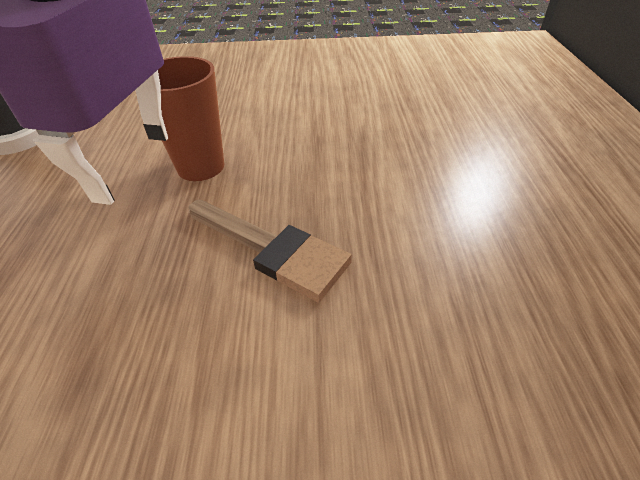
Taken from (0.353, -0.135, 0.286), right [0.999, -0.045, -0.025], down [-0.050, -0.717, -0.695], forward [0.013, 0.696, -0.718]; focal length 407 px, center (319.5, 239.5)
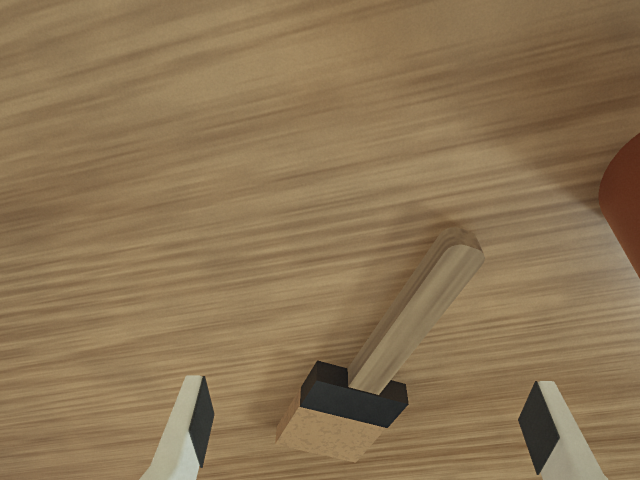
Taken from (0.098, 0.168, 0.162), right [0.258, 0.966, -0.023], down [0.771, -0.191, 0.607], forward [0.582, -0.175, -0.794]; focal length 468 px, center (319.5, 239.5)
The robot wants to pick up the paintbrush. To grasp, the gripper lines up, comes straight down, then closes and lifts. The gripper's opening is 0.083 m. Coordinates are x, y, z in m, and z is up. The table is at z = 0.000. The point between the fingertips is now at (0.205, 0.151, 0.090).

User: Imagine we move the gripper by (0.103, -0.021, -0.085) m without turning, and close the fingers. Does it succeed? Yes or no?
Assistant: Yes

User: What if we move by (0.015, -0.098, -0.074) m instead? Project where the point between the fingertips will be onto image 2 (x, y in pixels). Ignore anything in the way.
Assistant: (146, 300)

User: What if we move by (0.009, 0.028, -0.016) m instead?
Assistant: (463, 355)
